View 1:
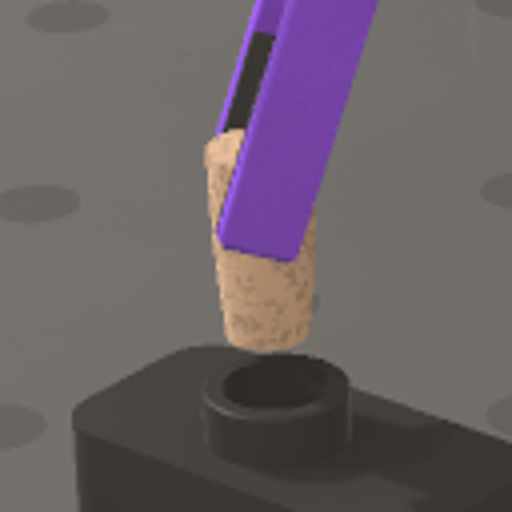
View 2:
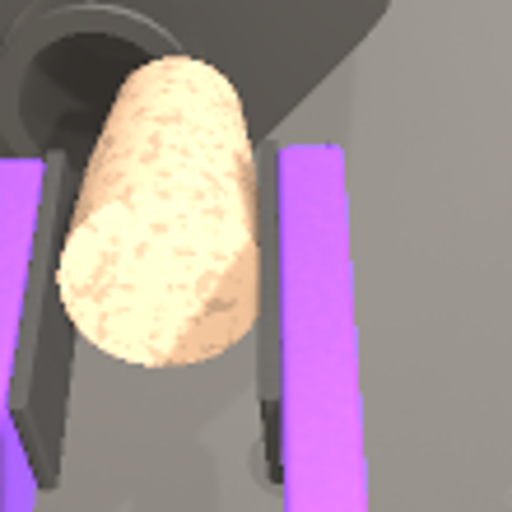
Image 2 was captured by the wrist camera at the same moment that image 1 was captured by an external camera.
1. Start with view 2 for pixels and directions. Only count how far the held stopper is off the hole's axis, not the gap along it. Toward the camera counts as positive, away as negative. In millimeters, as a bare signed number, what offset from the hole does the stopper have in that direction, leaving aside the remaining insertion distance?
2.7
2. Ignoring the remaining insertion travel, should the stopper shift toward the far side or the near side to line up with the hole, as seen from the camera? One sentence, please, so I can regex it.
It should shift toward the far side.
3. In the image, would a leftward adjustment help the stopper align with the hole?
Yes
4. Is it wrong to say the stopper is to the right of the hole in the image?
No
